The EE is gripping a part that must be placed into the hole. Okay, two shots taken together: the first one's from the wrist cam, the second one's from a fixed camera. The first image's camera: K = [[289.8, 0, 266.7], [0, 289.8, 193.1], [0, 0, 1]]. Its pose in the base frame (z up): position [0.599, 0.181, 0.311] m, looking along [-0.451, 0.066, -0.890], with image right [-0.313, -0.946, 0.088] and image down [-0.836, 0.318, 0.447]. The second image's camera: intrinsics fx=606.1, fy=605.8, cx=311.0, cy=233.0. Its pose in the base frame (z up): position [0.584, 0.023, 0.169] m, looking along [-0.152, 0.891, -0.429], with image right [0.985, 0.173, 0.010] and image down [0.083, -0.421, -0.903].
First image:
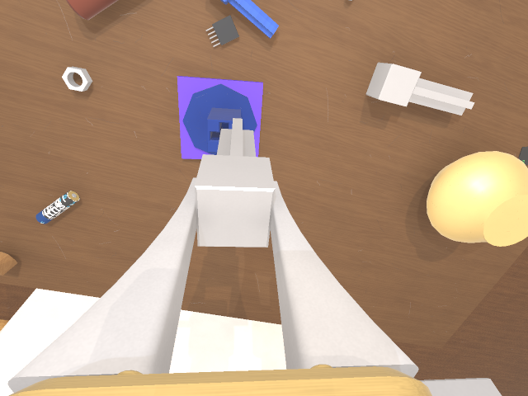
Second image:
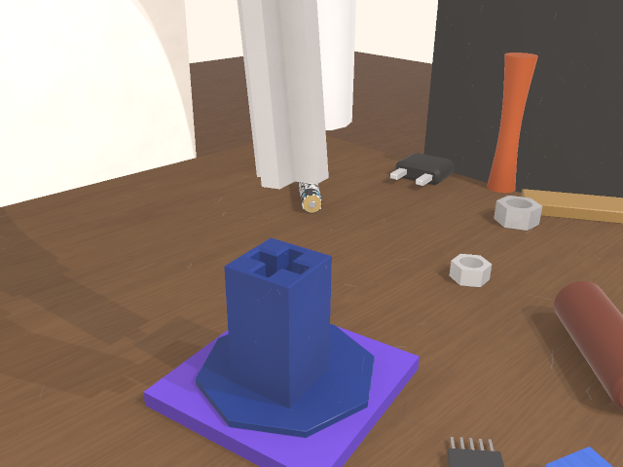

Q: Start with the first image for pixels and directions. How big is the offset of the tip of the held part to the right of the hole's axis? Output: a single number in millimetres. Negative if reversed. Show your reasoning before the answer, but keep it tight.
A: Leading end at [237, 133], hole at [223, 137]
Gap along the axis ≈ 38.9 mm
Pushed straight in, it lands at [237, 121]
Its miss has a component of 14.3 px to the right
Scale that way ≈ 1.18 px/mm
Offset = 14.3 / 1.18 = 12.1 mm
Answer: 12.1
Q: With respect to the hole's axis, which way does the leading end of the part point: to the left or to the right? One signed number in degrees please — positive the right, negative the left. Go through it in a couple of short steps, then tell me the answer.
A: Leading end at [237, 133]
50 mm back along its center line: [236, 165]
If it were straight, that would be at [236, 157]
The difference has a component of 1.2 px to the left
At about 1.74 px/mm, that's 1.2 / 1.74 = 0.7 mm
Its tail end leans asin(0.7 / 50) = 1° that way, so its leading end points to the right
Answer: 1
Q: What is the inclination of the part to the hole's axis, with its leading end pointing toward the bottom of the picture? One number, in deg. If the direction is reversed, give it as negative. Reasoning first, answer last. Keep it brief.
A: Leading end at [237, 133]
50 mm back along its center line: [236, 165]
If it were straight, that would be at [236, 157]
The difference has a component of 8.4 px toward the bottom of the picture
At about 1.64 px/mm, that's 8.4 / 1.64 = 5.1 mm
Its tail end leans asin(5.1 / 50) = 6° that way, so its leading end points toward the top of the picture
Answer: -6
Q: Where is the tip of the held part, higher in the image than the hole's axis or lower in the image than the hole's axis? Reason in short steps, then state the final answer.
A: Leading end at [237, 133], hole at [223, 137]
Gap along the axis ≈ 38.9 mm
Pushed straight in, it lands at [237, 121]
Its miss has a component of 14.9 px toward the top of the picture
Scale that way ≈ 1.16 px/mm
Offset = 14.9 / 1.16 = 12.8 mm
Answer: higher
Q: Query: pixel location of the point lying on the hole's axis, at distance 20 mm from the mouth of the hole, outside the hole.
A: [222, 143]
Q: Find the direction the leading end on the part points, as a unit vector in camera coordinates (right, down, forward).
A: [-0.07, -0.54, 0.84]
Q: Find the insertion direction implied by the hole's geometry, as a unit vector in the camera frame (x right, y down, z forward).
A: [-0.09, -0.45, 0.89]
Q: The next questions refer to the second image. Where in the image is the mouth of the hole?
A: [279, 260]
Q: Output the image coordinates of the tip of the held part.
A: [292, 177]
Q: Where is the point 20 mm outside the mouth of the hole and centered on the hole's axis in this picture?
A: [278, 210]
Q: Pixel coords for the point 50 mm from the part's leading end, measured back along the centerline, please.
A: [277, 10]
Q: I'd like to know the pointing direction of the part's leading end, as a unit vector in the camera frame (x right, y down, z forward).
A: [0.07, 0.93, 0.37]
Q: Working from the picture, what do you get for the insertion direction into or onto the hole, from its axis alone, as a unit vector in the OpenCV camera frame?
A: [-0.01, 0.90, 0.43]
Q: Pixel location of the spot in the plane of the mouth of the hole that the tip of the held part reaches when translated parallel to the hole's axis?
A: [292, 283]
